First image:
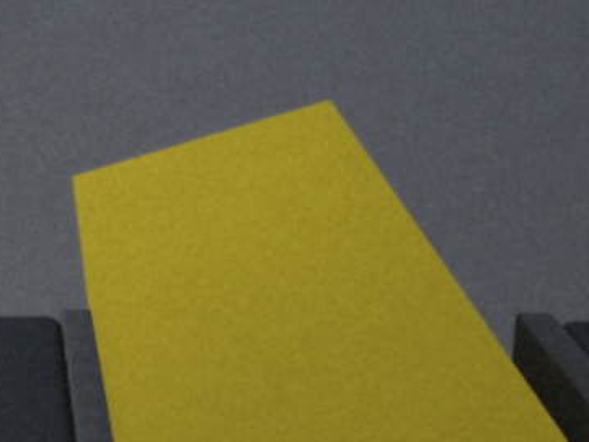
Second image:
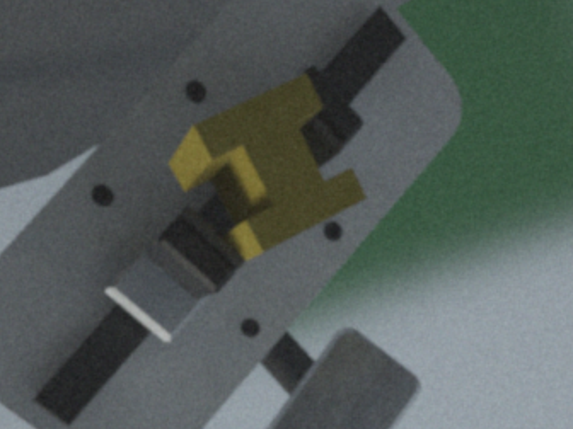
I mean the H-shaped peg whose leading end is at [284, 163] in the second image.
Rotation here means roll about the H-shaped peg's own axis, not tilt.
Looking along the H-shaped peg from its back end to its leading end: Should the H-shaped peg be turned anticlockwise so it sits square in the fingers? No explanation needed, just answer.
No
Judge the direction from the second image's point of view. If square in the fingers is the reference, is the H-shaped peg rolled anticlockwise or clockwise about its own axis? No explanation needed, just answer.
Clockwise
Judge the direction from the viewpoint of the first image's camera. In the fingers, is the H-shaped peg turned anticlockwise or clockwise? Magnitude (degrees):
Anticlockwise, 19.5°
